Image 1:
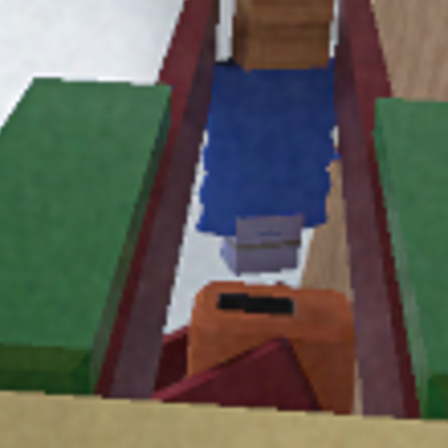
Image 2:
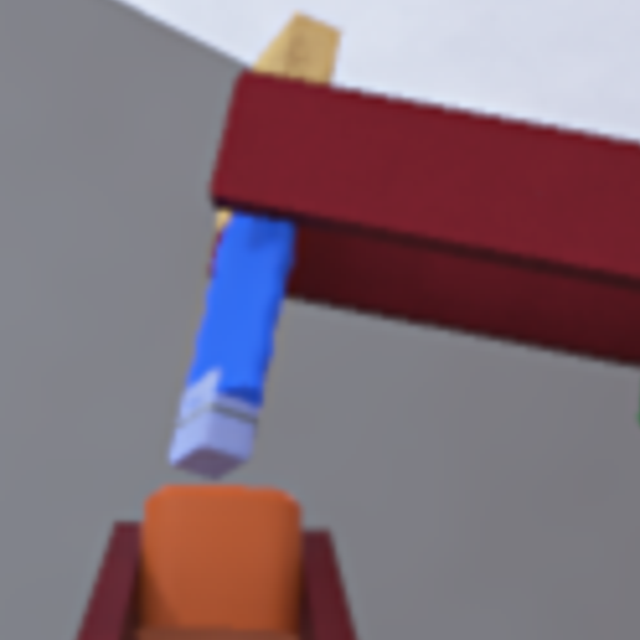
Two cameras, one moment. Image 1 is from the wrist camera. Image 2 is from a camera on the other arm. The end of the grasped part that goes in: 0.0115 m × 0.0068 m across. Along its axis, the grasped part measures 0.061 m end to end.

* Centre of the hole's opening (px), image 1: [256, 304]
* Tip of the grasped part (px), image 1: [259, 262]
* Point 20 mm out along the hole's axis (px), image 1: [265, 177]
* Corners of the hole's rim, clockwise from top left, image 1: [220, 292], [293, 298], [294, 316], [217, 309]
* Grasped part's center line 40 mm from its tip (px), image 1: [282, 22]
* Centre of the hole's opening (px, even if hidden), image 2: [234, 506]
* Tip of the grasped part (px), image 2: [208, 462]
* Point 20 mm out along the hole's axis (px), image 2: [240, 352]
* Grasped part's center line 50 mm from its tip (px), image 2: [283, 113]
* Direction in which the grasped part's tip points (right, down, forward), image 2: [-0.20, 0.93, -0.31]
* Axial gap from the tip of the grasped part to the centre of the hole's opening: 5.3 mm
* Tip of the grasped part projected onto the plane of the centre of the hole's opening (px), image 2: [206, 505]
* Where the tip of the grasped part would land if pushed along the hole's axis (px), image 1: [256, 296]
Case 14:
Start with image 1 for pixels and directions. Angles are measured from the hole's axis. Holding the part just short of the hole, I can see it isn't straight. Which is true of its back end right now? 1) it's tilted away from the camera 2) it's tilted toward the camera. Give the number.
2
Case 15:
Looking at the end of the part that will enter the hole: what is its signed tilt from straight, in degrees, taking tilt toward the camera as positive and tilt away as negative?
-9°
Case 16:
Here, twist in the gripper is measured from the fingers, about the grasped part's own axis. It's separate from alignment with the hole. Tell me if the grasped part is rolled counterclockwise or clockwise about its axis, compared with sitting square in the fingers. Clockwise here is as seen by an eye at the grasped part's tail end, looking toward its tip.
Counterclockwise
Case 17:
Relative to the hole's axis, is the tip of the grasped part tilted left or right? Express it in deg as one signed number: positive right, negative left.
-1
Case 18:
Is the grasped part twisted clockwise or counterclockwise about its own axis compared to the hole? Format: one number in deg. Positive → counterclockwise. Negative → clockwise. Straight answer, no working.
22
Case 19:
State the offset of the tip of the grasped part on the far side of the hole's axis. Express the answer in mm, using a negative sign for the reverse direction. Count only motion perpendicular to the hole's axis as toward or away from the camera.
3.4
